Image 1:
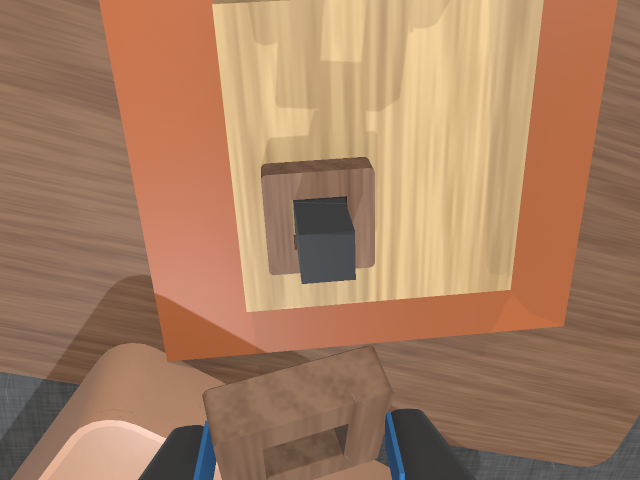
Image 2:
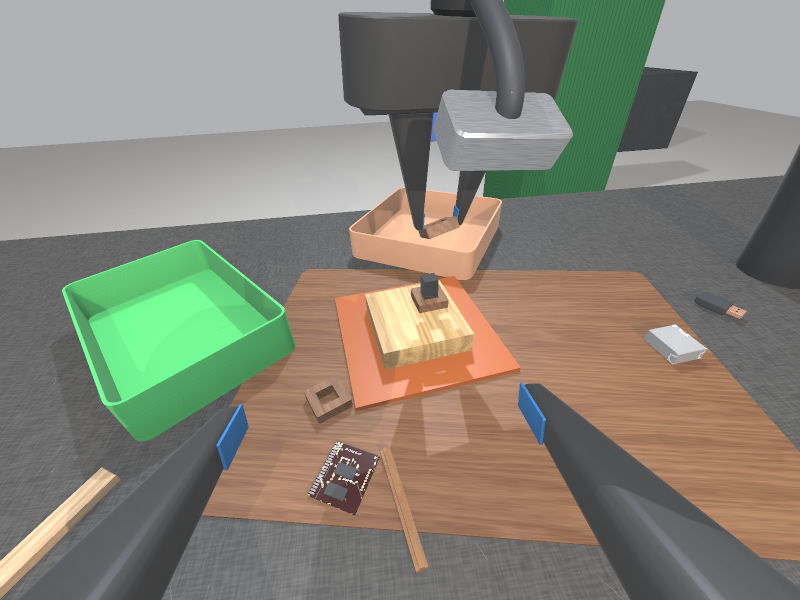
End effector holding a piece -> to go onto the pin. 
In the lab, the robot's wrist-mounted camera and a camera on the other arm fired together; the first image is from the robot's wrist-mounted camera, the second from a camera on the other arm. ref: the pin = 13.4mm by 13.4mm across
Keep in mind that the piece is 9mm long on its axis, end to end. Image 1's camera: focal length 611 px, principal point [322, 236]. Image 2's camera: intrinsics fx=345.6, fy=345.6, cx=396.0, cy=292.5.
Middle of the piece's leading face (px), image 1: [291, 405]
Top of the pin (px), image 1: [327, 258]
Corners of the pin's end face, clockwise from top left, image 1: [298, 235], [355, 230], [355, 279], [301, 284]
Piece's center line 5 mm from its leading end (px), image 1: [298, 430]
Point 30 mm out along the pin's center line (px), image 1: [343, 329]
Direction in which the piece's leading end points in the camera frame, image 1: [-0.31, -0.73, 0.61]
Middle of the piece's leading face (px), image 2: [439, 232]
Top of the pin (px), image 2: [429, 277]
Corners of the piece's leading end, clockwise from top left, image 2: [420, 237], [449, 226], [460, 227], [429, 239]
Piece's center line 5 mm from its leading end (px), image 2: [437, 227]
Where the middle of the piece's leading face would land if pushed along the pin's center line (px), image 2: [438, 271]
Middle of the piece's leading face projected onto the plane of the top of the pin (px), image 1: [282, 286]
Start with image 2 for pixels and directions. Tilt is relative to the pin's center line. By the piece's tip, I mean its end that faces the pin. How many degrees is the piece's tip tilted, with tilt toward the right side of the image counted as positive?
20°
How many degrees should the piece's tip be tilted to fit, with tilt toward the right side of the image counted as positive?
-20°
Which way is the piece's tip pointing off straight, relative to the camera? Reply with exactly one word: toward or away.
toward
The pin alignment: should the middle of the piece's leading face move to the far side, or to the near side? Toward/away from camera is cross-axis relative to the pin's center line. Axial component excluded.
Near side
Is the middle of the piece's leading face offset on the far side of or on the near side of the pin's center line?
Far side
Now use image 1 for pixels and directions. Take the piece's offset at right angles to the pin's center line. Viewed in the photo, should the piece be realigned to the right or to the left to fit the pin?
Right
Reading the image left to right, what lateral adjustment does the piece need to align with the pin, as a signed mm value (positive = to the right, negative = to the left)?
+11.8 mm
